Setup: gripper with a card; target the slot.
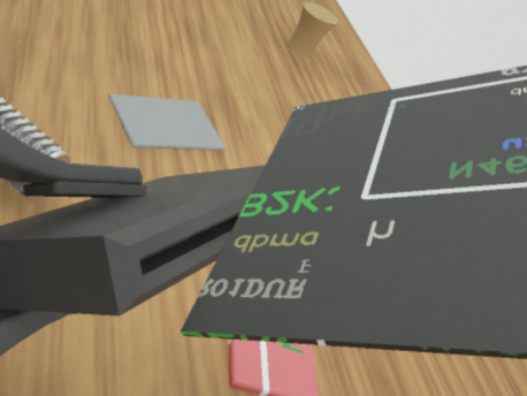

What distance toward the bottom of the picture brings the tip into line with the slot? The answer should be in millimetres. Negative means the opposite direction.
3.5
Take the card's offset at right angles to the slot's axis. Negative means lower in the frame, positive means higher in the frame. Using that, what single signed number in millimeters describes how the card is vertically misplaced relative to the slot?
+3.5 mm
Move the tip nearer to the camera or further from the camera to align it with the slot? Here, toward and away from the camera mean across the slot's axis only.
further
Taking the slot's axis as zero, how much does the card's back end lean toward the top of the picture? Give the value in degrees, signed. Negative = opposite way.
0
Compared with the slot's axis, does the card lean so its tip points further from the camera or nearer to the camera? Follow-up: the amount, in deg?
nearer, 1°
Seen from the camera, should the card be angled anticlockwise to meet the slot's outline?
No
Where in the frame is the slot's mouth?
[238, 221]
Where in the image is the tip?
[248, 199]
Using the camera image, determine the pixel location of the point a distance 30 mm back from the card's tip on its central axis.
[460, 181]
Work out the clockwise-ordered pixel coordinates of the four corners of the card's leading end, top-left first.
[292, 110], [293, 114], [185, 327], [183, 322]
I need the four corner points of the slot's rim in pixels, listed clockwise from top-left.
[144, 260], [298, 187], [299, 196], [146, 275]
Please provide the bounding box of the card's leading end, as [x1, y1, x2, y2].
[183, 110, 293, 327]
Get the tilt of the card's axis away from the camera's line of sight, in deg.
63°
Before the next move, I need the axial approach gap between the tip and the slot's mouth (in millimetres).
6.5 mm
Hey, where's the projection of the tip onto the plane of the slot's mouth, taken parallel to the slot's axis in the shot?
[213, 202]
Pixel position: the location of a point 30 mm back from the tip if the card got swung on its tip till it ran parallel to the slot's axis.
[459, 183]
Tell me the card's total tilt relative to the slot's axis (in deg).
1°
